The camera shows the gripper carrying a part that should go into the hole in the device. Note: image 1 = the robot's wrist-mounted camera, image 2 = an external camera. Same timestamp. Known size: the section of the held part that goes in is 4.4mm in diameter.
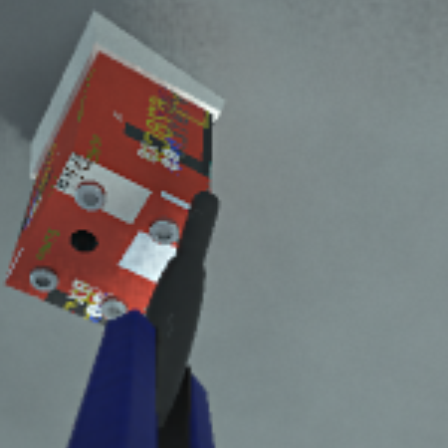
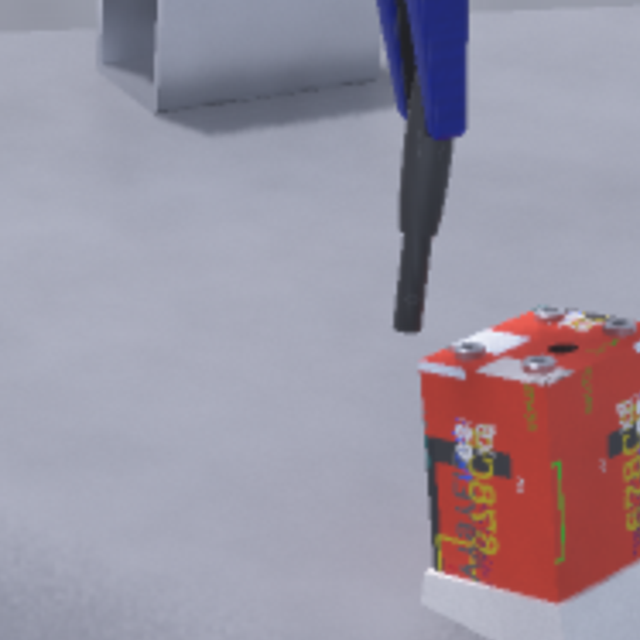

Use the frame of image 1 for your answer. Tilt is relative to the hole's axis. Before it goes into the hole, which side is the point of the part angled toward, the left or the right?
It's angled toward the right.
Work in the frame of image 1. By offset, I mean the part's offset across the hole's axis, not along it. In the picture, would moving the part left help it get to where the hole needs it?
Yes
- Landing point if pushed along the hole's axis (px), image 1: (207, 173)
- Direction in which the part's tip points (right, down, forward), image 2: [-0.09, 0.95, 0.30]
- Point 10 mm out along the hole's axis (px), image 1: (76, 278)
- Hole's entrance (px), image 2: (562, 348)
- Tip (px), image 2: (406, 329)
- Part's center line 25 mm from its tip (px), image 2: (425, 167)
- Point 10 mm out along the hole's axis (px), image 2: (559, 286)
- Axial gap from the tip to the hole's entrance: 8 mm
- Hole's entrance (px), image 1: (83, 241)
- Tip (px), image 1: (206, 202)
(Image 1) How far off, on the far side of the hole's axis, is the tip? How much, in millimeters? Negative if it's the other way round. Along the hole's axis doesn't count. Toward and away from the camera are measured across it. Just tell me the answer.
-17
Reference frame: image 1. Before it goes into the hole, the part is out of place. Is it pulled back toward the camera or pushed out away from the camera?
Pulled back
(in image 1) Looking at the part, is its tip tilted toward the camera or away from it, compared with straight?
toward
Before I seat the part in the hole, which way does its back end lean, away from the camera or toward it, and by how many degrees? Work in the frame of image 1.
Away from the camera, by 7 degrees.
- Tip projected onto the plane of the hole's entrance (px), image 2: (410, 379)
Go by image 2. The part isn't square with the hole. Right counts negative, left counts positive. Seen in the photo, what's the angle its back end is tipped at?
-10°
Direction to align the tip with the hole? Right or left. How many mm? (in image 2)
Right, 23 mm
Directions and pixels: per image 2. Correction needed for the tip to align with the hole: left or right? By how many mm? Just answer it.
Right, 23 mm
